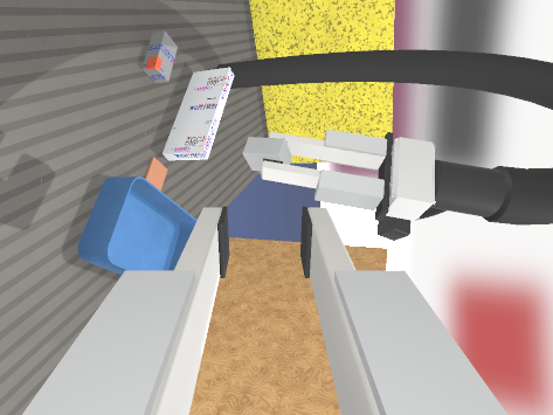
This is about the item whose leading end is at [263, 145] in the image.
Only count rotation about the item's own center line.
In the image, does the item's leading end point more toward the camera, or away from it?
toward
